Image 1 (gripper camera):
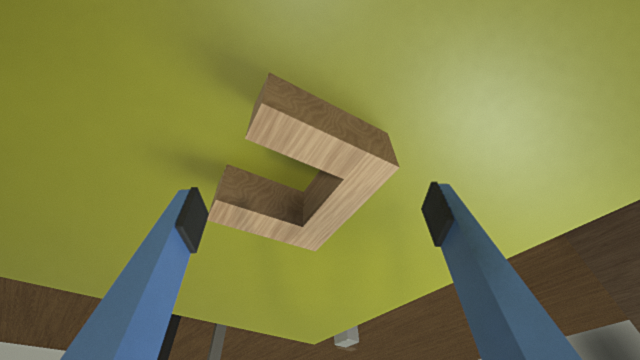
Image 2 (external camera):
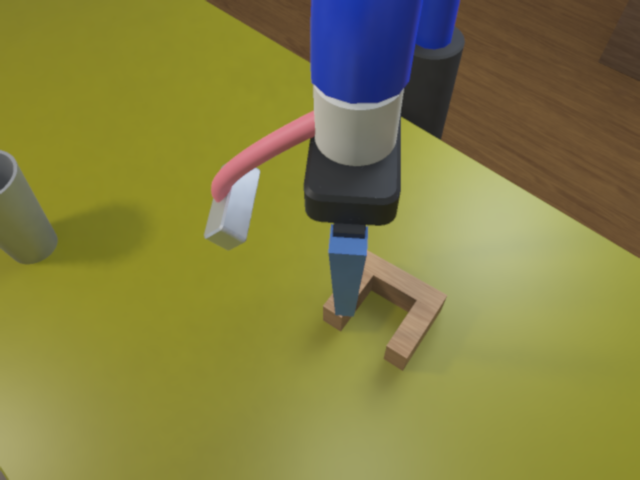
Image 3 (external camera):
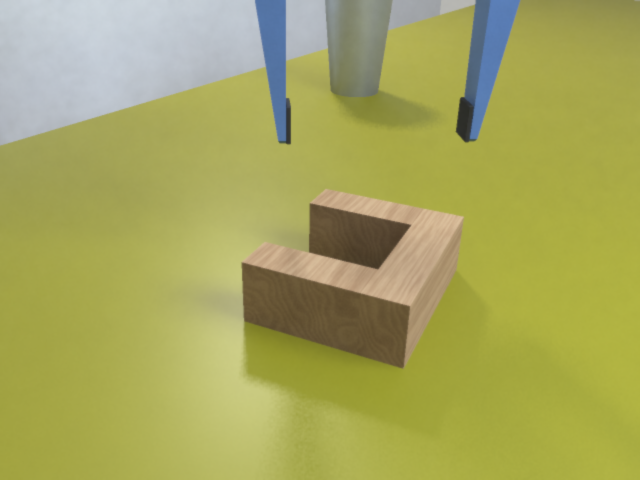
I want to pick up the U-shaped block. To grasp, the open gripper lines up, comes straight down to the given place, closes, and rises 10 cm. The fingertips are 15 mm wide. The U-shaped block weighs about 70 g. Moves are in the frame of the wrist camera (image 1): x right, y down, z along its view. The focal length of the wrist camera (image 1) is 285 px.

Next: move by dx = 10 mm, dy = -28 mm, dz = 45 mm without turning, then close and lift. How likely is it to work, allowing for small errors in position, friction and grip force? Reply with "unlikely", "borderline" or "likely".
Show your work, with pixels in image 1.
Open fingertips: (258, 141) and (413, 138)
Their height above the table: 13 mm
Way in: clear.
The fingers overlap it by 17 mm from their tips.
Width at the pads: 61 mm
Once gripped, the pads press on it about 20° from head-on.
Weight: about 70 g
Center of mass: (306, 180), 34 mm horizontally from the middle of where it's gripped
The pads can hold that.
Answer: likely

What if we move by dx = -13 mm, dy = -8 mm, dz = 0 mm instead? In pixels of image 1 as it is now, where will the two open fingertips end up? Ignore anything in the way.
(168, 179) and (389, 174)

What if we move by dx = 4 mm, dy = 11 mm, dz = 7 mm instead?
(222, 227) and (430, 222)

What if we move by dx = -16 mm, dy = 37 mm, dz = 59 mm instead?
(217, 256) and (359, 253)
